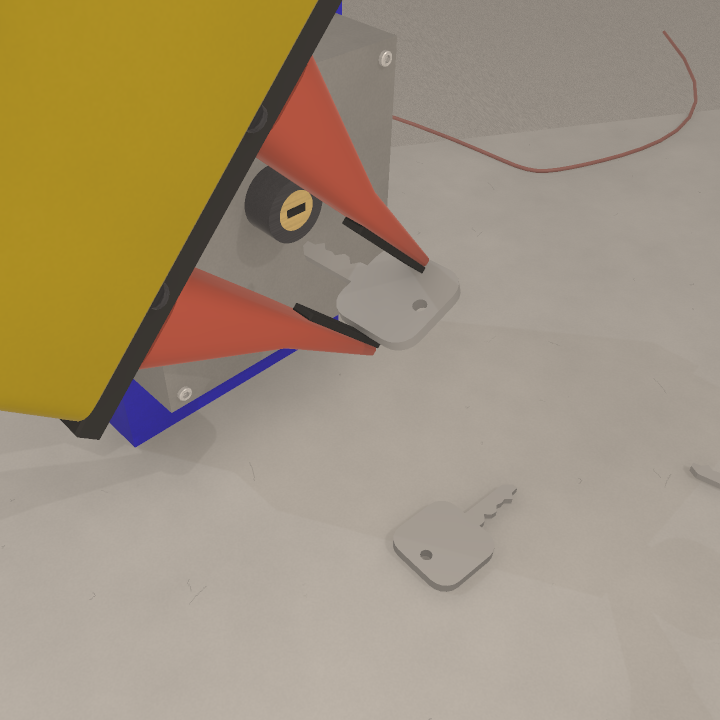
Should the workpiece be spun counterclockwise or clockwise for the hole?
Clockwise
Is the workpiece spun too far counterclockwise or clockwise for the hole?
Counterclockwise
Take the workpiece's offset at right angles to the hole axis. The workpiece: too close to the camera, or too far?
Too far
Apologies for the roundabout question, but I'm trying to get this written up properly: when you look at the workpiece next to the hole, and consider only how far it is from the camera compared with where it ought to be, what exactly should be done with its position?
Move it closer to the camera
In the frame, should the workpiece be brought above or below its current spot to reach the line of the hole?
Above
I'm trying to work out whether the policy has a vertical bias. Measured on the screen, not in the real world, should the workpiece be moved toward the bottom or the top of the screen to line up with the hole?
Top
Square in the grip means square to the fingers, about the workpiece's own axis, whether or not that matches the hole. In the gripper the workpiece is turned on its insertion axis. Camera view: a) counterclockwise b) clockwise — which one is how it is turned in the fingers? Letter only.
b
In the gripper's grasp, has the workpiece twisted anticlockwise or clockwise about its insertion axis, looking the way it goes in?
Clockwise
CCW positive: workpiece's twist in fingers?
-27°
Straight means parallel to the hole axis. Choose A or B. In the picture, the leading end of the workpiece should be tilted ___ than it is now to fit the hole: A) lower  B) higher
B
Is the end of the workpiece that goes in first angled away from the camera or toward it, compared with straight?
away
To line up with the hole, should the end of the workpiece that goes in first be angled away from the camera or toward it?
toward
